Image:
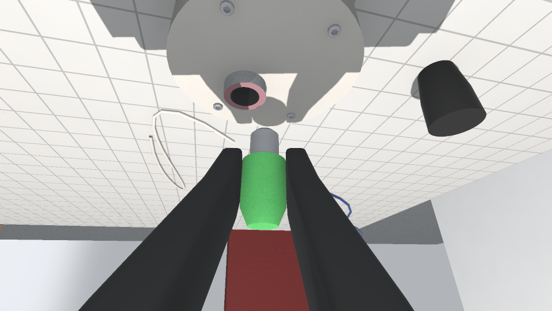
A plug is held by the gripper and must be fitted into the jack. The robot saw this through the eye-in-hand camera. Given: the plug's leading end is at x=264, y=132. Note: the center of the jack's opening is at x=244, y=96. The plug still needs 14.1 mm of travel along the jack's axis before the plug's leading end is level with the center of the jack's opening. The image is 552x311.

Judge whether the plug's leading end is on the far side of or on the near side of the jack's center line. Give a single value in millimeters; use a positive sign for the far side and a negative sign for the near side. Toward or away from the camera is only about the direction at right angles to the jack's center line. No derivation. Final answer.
6
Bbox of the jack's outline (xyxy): [230, 86, 259, 106]
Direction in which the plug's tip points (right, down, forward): [0.00, -0.89, 0.45]
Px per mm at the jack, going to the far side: 1.5
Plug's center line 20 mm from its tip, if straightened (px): x=265, y=175
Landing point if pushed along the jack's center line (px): x=264, y=106
